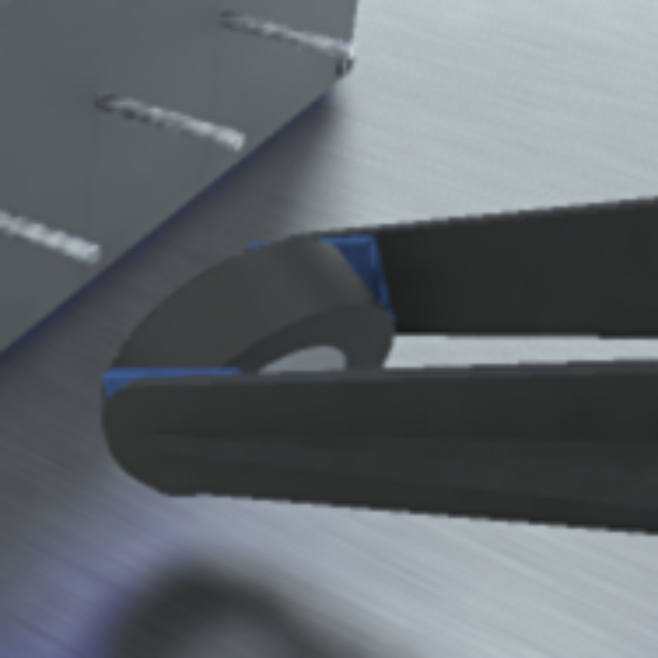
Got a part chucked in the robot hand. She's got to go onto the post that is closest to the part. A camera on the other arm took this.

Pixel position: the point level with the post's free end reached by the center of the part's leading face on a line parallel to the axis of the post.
(95, 291)
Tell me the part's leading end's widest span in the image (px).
285 px
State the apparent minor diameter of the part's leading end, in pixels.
123 px
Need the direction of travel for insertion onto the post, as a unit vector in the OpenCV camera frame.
[-0.83, -0.33, 0.45]
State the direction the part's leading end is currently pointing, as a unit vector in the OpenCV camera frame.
[-0.46, -0.75, 0.48]
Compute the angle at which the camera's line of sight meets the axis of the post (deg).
65 deg
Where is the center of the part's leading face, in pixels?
(221, 336)
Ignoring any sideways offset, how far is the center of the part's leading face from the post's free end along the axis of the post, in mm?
22.6 mm
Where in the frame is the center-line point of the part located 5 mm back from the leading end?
(239, 360)
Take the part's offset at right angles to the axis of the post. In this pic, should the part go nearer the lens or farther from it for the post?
Nearer
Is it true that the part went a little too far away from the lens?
Yes
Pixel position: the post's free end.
(95, 254)
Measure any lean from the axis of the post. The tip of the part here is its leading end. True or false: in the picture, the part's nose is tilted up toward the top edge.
True
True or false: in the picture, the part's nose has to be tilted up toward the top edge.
False
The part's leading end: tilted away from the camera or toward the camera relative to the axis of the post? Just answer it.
away
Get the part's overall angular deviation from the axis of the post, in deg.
32 deg
